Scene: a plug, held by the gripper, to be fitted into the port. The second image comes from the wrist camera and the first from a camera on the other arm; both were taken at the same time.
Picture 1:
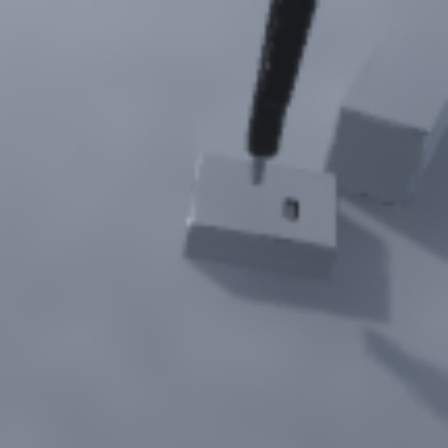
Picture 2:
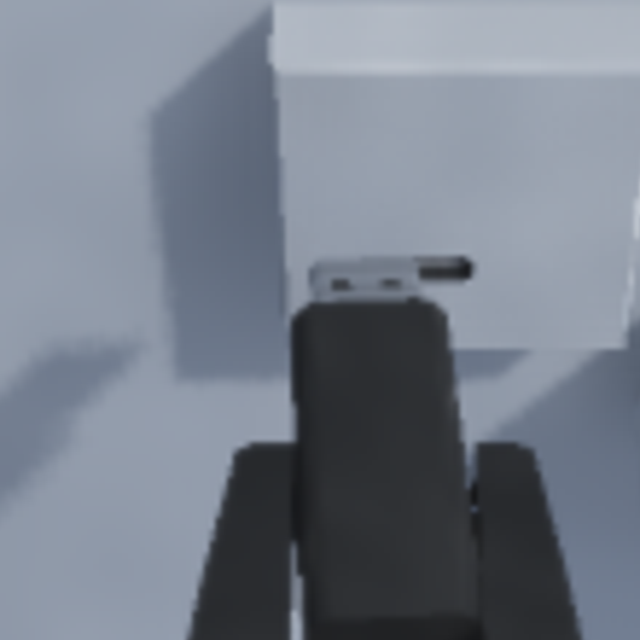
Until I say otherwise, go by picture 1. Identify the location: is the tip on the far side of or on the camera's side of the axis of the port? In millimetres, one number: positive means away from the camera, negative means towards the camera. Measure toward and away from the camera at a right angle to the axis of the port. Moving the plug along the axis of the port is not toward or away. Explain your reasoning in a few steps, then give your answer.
Picture 1: tip at (256, 175), port at (291, 209)
Picture 2: tip at (364, 267), port at (421, 269)
Let g be the gap along the axis, d the offset away from picture 1's camera, and s the offset to the right in picture 1
s ≈ -8.4 mm
In picture 1 it looks 5.3 mm out along the axis: 0.85 g + 0.53 d + 0.01 s = 5.3
In picture 2 it looks -4.3 mm across the axis (right is positive): 0.99 d - 0.11 s = -4.3
Solving: g = 9.6 mm, d = -5.3 mm
Final answer: -5.3

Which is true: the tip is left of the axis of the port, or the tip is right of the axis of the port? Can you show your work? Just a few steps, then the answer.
Tip at (256, 175), port at (291, 209)
Gap along the axis ≈ 9.6 mm
Pushed straight in, it lands at (247, 214)
Its miss has a component of 41.1 px left
Scale that way ≈ 4.88 px/mm
Offset = 41.1 / 4.88 = 8.4 mm
Final answer: left
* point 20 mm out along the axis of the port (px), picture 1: (311, 126)
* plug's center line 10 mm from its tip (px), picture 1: (264, 131)
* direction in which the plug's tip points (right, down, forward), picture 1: [-0.07, 0.81, 0.58]
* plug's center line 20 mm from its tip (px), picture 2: (379, 460)
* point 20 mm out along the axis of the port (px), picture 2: (425, 449)
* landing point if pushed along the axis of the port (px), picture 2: (365, 186)

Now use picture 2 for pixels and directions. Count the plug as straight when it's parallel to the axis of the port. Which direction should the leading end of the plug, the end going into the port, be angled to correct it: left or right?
right

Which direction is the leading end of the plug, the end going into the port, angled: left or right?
left

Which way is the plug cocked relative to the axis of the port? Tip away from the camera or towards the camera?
away
